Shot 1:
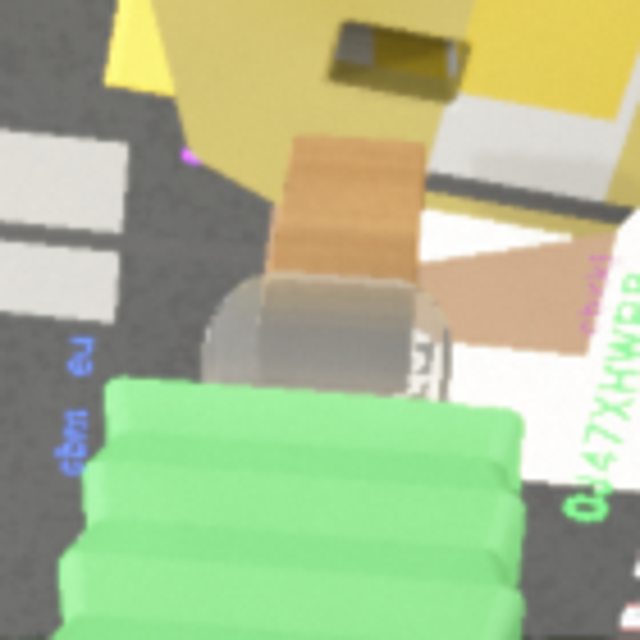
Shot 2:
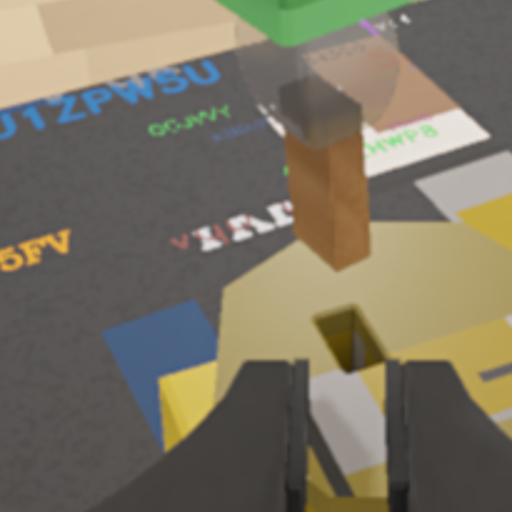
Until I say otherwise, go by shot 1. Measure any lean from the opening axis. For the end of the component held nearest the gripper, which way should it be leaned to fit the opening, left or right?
right

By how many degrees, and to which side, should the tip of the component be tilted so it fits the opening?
5° to the left

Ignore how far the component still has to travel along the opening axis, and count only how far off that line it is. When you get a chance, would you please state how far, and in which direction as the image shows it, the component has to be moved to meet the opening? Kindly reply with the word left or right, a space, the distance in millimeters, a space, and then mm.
right 3.1 mm

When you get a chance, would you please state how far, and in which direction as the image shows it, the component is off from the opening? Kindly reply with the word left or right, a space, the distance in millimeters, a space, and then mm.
left 3.1 mm

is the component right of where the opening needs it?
no

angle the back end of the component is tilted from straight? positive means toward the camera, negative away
-2°

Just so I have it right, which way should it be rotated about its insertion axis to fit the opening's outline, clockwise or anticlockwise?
Clockwise
